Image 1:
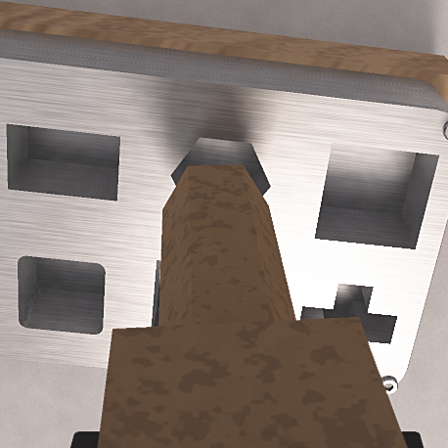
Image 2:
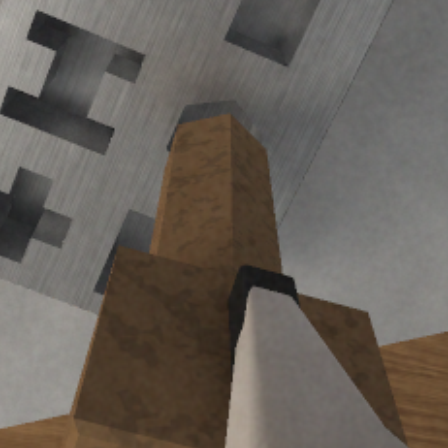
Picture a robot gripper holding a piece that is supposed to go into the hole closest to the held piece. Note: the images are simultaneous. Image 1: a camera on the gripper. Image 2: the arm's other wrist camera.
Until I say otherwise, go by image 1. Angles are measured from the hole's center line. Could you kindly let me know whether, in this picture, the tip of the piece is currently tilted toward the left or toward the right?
The tip is tilted toward the left.
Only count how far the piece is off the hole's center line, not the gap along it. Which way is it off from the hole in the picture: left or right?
Left
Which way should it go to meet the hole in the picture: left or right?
Right
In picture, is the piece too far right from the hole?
No
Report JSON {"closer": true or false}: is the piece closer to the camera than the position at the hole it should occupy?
{"closer": false}
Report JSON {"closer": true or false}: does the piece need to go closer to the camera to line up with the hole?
{"closer": true}
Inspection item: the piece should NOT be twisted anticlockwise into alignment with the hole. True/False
True
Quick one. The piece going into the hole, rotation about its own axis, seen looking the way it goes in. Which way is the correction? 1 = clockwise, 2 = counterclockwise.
1
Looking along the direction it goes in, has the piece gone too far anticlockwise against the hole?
Yes
